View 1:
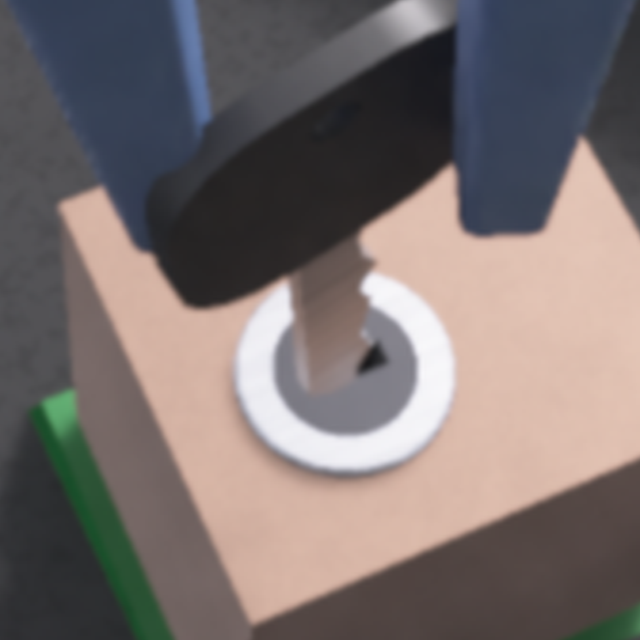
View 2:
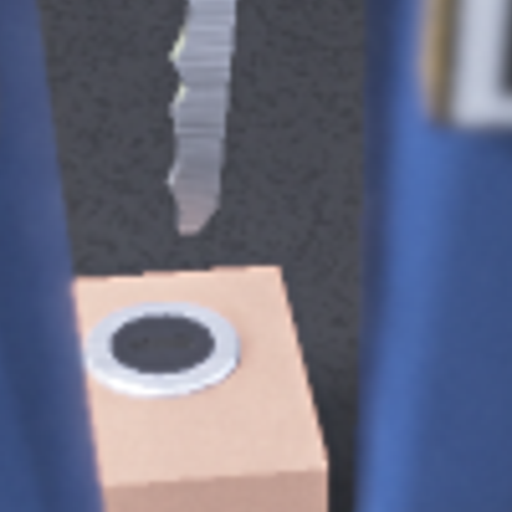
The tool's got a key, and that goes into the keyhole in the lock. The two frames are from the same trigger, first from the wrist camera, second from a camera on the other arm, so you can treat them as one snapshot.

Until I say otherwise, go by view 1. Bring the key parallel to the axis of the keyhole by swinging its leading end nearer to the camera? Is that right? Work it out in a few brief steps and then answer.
If it were straight, the key would be seen about 23° from end-on
It's seen about 19° from end-on
Its back end leans 23 - 19 = 4° nearer to the camera, so its leading end points further from the camera
=> Yes
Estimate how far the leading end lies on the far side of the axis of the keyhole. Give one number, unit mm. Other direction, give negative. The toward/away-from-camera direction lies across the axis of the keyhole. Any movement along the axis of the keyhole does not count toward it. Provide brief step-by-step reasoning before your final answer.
View 1: leading end at (340, 376), keyhole at (345, 367)
View 2: leading end at (186, 228), keyhole at (162, 343)
Let g be the gap along the axis, d the offset away from view 1's camera, and s the offset to the right in view 1
s ≈ -0.3 mm
In view 1 it looks -0.8 mm out along the axis: 0.39 g + 0.92 d = -0.8
In view 2 it looks 13.8 mm out along the axis: 0.82 g - 0.51 d + 0.27 s = 13.8
Solving: g = 13.0 mm, d = -6.4 mm
=> -6.4
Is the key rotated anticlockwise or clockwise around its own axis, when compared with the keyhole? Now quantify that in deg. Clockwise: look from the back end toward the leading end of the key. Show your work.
Across its leading end, its midline runs from (329, 383) to (350, 369)
Matched to the keyhole, that would run from (328, 381) to (351, 371)
So it's rolled about 9° anticlockwise
=> Anticlockwise, 9 deg
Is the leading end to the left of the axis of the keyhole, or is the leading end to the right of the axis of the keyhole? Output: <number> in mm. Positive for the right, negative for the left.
-0.3
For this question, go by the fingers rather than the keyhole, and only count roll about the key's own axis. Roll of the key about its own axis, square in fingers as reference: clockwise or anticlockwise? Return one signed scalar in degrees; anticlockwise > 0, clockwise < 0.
31
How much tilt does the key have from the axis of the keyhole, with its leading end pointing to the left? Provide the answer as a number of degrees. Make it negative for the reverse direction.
-4
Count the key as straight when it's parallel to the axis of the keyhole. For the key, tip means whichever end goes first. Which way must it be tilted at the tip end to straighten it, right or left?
left
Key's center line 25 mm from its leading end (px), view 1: (333, 266)
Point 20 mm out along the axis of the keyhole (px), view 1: (359, 270)
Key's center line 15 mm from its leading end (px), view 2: (195, 118)
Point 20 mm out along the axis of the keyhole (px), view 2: (157, 204)
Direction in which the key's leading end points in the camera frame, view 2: [-0.06, 0.80, 0.60]
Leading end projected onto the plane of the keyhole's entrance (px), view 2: (188, 317)
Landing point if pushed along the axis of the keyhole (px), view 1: (332, 435)
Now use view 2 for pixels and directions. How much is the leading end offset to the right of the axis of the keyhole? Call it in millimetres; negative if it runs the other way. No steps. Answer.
3.3
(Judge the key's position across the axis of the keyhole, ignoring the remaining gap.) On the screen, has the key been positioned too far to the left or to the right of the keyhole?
It has been positioned too far to the right.
